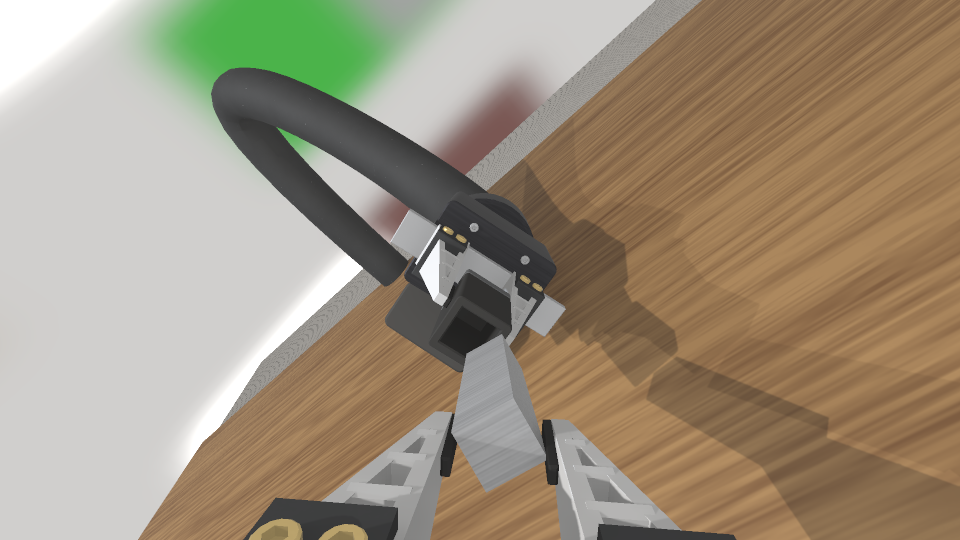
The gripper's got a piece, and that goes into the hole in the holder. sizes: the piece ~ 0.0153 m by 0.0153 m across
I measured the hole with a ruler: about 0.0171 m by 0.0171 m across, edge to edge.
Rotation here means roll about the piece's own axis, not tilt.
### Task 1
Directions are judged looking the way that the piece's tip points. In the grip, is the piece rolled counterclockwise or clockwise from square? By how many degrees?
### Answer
32° counterclockwise

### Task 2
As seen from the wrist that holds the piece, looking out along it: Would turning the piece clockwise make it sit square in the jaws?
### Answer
yes
